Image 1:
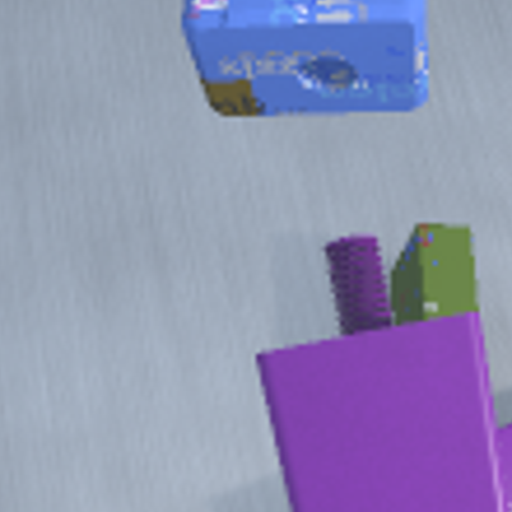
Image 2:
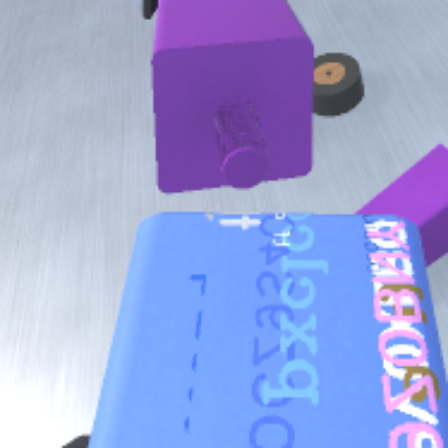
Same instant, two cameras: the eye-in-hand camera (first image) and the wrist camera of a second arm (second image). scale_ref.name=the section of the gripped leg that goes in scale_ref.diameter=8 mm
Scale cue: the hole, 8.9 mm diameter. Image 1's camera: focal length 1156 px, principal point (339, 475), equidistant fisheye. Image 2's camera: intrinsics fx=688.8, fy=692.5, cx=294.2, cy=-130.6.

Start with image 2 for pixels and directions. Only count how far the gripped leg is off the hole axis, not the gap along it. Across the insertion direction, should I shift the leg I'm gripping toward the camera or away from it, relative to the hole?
I should shift it toward the camera.
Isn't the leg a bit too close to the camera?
No
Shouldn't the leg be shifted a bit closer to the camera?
Yes
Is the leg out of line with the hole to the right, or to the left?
left
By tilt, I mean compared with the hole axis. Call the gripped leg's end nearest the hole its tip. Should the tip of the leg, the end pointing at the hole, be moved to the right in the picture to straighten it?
No
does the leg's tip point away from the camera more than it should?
no
